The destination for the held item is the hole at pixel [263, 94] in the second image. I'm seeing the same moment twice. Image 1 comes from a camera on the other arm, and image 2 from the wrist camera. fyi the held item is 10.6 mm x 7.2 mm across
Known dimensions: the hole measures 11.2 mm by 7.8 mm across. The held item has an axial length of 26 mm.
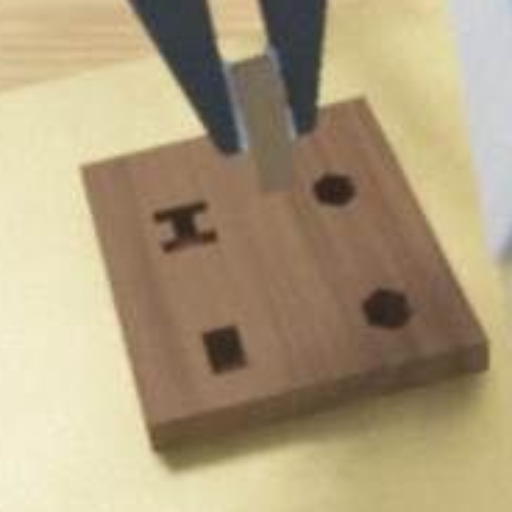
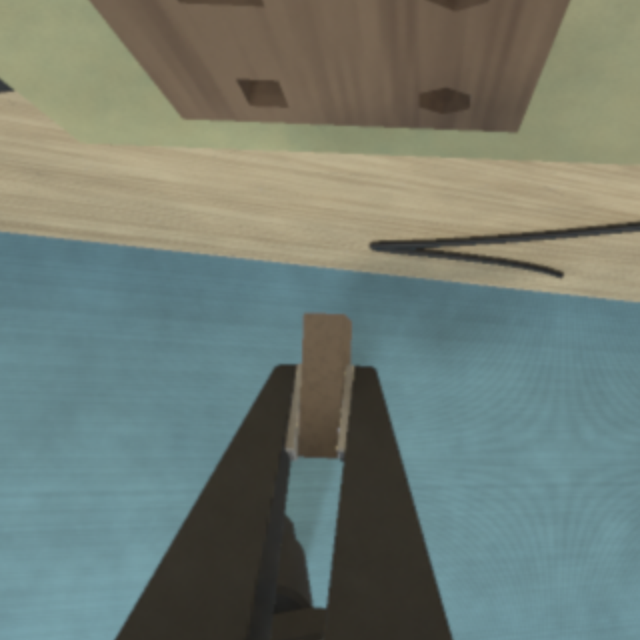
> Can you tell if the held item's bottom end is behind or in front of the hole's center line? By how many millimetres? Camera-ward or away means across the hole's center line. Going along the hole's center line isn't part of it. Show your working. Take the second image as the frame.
The second image: tip at [328, 317], hole at [263, 94]
The first image: tip at [269, 172], hole at [225, 349]
Let g be the gap along the axis, d the offset away from the second image's camera, and s the offset to the right in the second image
s ≈ 13.4 mm
In the second image it looks 35.9 mm out along the axis: 0.91 g + 0.41 d - 0.02 s = 35.9
In the first image it looks 31.3 mm out along the axis: 0.6 g - 0.8 d - 0.04 s = 31.3
Solving: g = 43.1 mm, d = -7.5 mm
=> in front, 7.5 mm
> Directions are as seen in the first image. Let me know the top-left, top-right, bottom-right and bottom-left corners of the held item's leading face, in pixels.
[242, 158], [278, 148], [296, 186], [260, 196]
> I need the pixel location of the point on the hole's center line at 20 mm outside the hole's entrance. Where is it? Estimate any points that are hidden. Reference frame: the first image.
[215, 287]
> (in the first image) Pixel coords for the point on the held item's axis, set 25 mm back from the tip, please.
[257, 77]
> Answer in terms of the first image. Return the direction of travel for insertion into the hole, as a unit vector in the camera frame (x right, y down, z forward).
[0.17, 0.78, 0.60]
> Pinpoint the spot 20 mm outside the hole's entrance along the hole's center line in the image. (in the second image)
[260, 198]
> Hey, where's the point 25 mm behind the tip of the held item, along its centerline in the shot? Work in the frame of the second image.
[323, 453]
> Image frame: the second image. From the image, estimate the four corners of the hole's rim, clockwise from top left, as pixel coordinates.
[235, 78], [278, 80], [289, 107], [250, 106]
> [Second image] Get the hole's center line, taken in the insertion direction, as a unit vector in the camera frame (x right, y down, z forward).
[0.03, -1.00, 0.01]
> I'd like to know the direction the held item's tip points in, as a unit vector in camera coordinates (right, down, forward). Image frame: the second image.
[0.04, -1.00, 0.00]
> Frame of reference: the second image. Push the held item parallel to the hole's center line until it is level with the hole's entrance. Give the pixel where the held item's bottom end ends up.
[336, 84]
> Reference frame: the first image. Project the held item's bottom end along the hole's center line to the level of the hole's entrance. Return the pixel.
[285, 313]
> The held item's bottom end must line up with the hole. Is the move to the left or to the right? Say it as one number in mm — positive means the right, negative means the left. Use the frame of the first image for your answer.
-13.4
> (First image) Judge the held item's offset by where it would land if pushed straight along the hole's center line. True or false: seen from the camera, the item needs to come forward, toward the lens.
True
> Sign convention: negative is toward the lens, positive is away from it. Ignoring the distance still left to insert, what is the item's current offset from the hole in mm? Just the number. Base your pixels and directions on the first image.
7.3
